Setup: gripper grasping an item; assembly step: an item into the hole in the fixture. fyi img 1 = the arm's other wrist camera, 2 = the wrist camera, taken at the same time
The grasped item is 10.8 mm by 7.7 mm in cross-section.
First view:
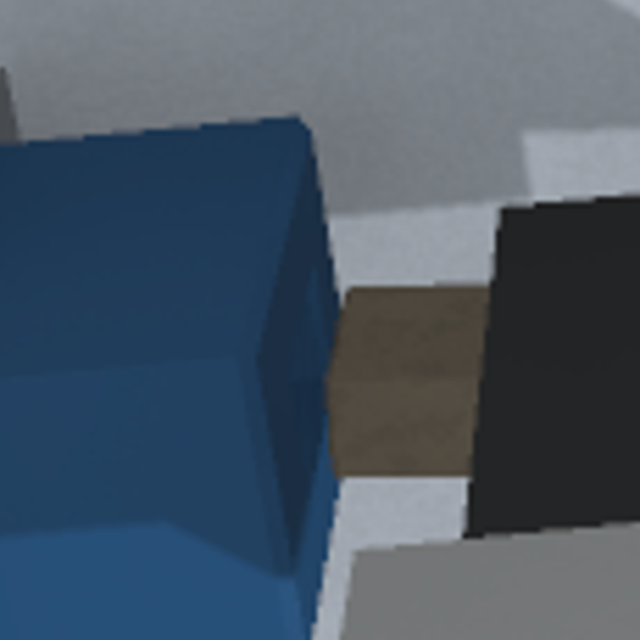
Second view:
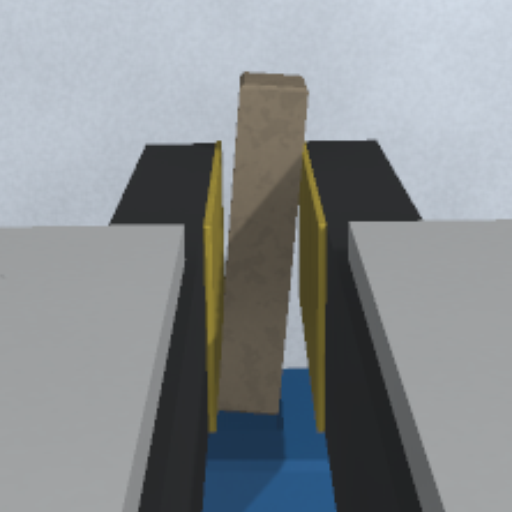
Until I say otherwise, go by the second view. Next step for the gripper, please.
Tilt the item's back end 5° left, pivoting on its leading end. Then push it straight in.
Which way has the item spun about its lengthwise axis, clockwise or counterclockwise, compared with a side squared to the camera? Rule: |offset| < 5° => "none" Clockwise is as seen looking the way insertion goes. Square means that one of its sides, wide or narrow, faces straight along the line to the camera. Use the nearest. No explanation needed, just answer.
none
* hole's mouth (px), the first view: x=312, y=377
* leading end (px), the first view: x=336, y=380
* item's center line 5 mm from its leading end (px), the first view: x=408, y=379
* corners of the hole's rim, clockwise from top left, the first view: x=314, y=274, x=331, y=377, x=310, y=484, x=291, y=376
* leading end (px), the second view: x=246, y=395
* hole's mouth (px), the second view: x=243, y=407
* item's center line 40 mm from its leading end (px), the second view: x=273, y=84
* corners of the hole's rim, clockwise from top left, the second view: x=211, y=388, x=276, y=388, x=278, y=428, x=208, y=428
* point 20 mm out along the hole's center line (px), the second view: x=241, y=259
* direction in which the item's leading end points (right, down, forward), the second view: [-0.06, 0.95, 0.31]
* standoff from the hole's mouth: 1.7 mm
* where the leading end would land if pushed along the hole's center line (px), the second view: x=246, y=407
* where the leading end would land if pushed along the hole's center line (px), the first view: x=313, y=382
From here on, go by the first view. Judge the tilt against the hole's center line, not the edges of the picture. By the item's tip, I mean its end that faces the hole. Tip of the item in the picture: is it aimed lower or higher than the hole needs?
higher
